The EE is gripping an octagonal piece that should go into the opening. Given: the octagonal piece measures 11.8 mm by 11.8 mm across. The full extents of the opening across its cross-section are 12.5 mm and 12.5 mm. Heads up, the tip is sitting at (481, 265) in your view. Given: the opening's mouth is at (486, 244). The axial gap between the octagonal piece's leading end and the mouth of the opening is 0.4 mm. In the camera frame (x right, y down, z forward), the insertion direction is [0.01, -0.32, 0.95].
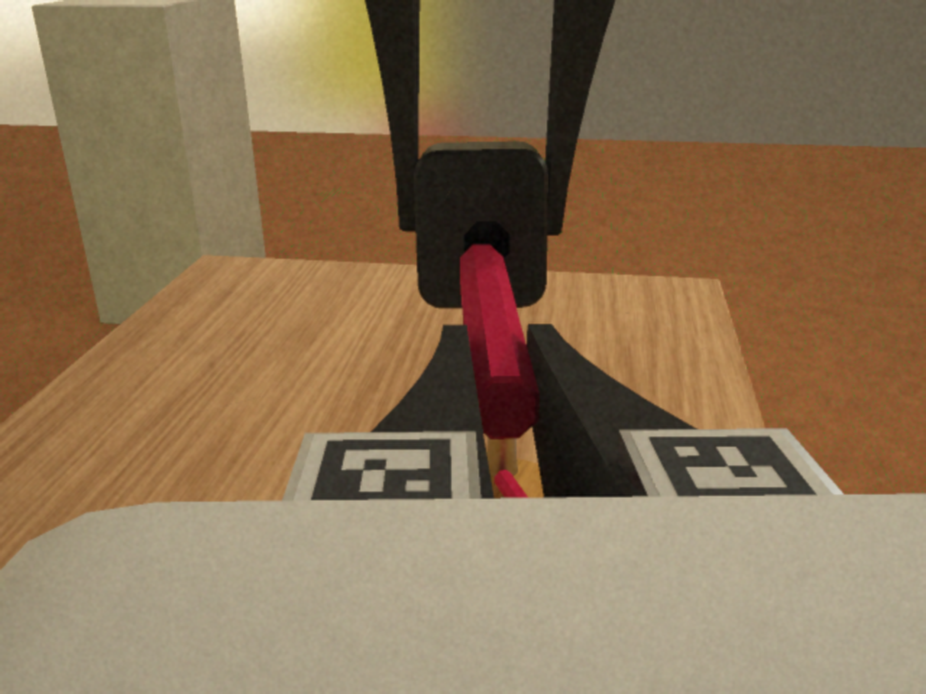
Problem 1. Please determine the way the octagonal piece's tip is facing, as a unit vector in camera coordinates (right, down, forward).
[-0.02, -0.35, 0.94]
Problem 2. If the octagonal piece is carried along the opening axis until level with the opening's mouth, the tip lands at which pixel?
(481, 265)
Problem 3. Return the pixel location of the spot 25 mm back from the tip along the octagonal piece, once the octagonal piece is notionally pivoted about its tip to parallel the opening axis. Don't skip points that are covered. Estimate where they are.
(481, 288)
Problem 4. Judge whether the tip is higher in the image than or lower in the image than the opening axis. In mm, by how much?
Lower, 6 mm
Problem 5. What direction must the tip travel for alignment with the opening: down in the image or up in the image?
Up
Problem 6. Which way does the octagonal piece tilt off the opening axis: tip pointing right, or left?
Left
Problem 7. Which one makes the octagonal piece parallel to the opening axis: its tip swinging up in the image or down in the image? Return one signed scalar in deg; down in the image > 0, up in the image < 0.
2
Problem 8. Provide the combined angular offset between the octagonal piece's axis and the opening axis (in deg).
3°
